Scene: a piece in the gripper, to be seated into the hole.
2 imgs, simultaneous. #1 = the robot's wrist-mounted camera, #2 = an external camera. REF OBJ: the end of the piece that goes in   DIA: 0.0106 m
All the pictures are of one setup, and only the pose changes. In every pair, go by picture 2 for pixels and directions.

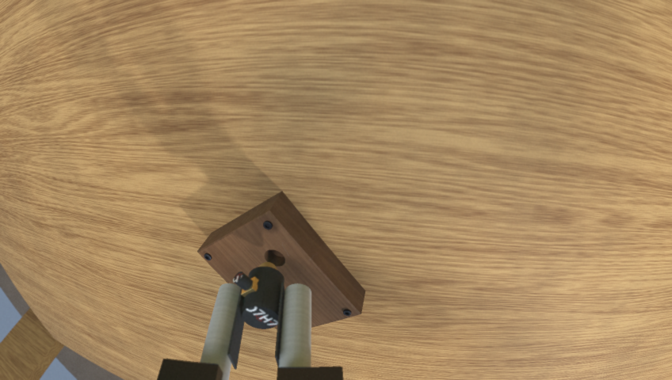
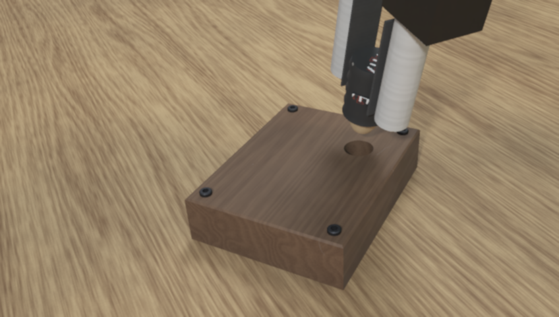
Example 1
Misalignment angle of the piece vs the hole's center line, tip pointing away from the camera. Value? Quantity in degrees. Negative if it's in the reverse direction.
12

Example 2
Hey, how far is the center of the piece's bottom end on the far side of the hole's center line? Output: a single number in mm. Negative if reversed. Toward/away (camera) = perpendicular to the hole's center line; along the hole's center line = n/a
1

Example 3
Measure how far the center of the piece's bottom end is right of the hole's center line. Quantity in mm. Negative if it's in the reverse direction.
1
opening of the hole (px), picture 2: (358, 148)

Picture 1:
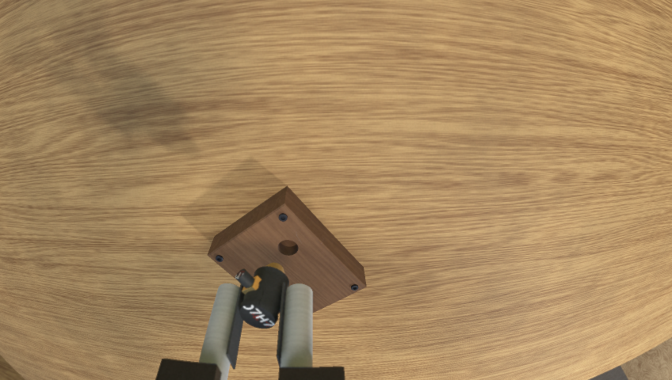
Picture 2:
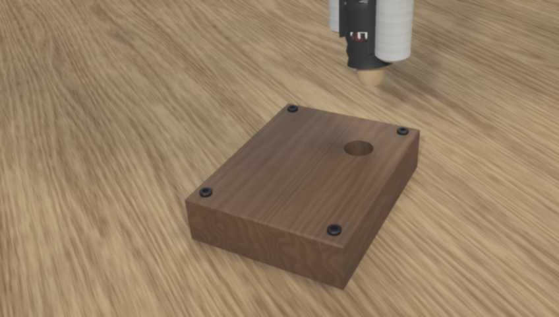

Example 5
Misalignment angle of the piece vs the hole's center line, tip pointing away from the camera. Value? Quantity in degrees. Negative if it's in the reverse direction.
-9

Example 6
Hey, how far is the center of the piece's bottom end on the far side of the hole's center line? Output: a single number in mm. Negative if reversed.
7

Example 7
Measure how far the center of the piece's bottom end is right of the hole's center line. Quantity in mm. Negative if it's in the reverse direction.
4
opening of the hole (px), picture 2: (358, 148)

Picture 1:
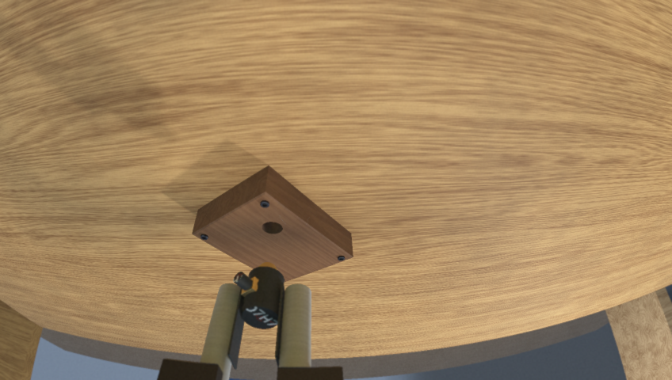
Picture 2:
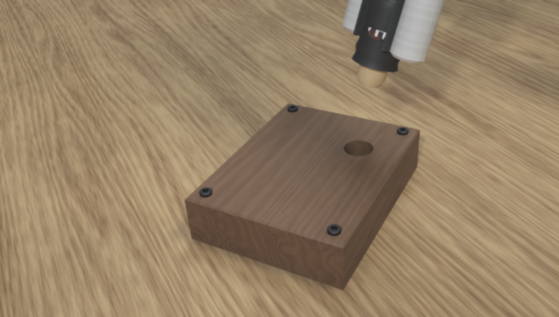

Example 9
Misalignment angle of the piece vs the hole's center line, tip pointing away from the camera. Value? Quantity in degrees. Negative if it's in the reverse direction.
-10

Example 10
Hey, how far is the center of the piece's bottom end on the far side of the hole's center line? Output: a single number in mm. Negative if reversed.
2

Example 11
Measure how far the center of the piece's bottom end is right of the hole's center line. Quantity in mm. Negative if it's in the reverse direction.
3
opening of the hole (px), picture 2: (358, 148)

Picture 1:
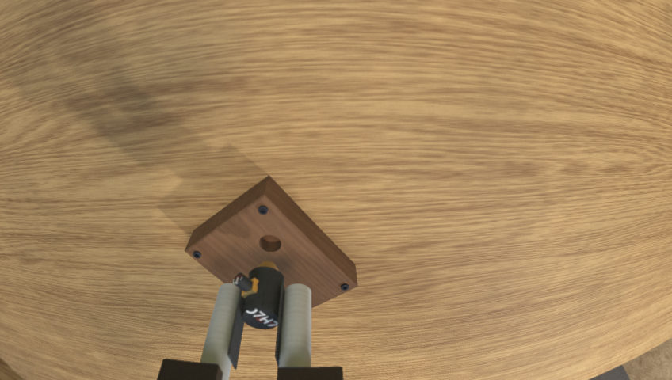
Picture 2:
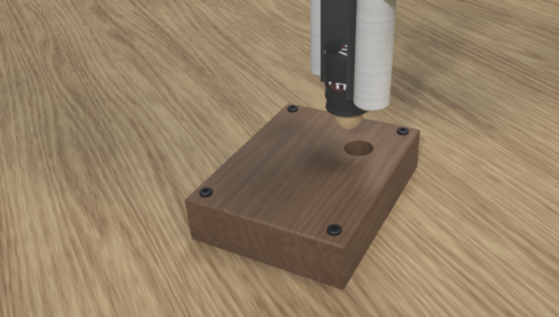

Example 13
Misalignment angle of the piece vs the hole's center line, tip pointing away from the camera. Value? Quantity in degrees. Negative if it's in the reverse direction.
1

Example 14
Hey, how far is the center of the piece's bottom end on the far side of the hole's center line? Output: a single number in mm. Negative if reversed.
-2

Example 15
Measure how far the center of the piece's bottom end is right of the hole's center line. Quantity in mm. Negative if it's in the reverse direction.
-4
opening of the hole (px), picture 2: (358, 148)

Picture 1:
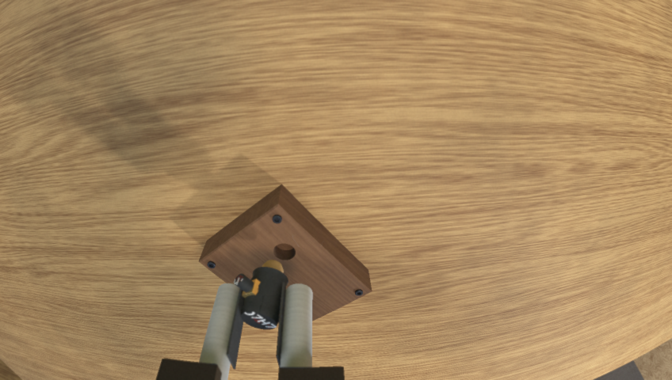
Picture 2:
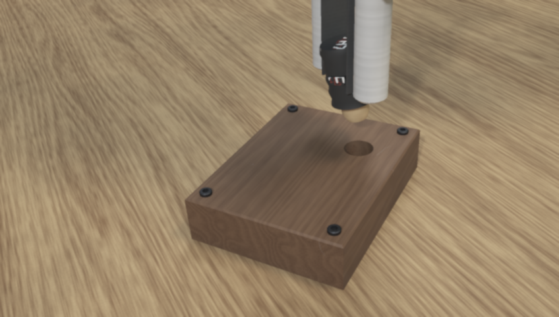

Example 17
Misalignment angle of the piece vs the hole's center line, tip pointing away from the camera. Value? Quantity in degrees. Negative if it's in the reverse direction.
-3

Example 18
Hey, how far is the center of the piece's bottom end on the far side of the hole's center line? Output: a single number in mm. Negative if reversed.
4

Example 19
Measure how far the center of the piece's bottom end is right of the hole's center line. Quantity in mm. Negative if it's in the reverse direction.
-1
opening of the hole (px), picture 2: (358, 148)

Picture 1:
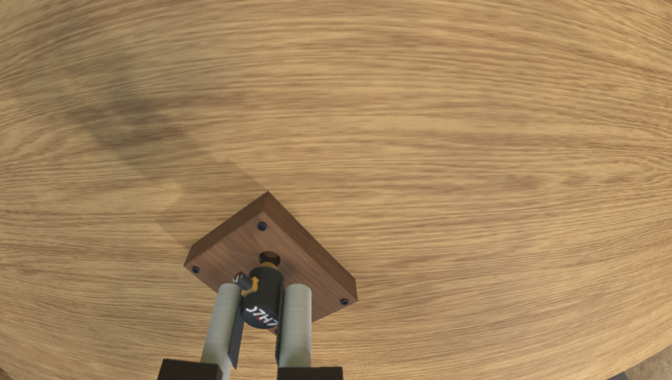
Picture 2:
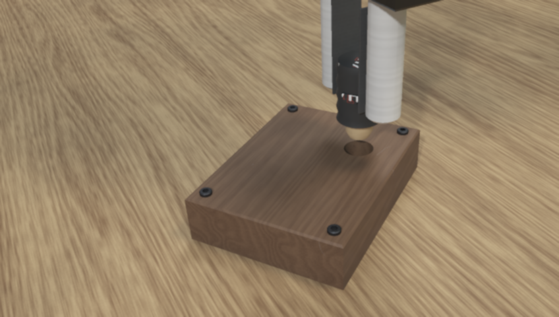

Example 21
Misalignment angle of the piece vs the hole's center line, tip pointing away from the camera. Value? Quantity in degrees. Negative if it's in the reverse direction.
0

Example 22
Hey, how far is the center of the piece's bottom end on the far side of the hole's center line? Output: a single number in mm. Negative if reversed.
0

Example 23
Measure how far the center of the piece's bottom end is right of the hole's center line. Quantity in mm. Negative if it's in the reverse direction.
0
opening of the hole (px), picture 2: (358, 148)
